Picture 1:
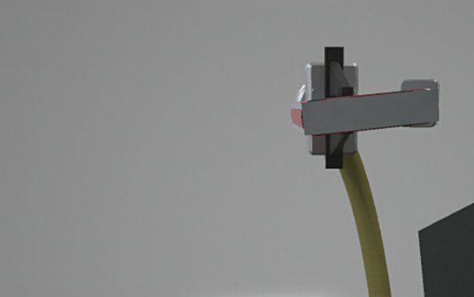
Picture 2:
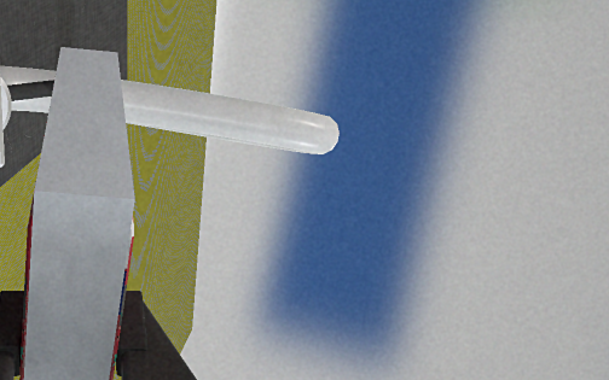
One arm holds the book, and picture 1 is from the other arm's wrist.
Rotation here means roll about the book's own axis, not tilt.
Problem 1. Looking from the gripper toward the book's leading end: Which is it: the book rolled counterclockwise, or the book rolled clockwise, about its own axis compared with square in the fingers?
clockwise

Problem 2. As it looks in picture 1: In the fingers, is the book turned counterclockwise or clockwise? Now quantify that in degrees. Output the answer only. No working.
counterclockwise, 5°

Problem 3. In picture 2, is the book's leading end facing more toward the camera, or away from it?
away

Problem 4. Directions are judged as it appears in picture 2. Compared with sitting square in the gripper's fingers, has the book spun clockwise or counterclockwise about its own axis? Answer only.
clockwise
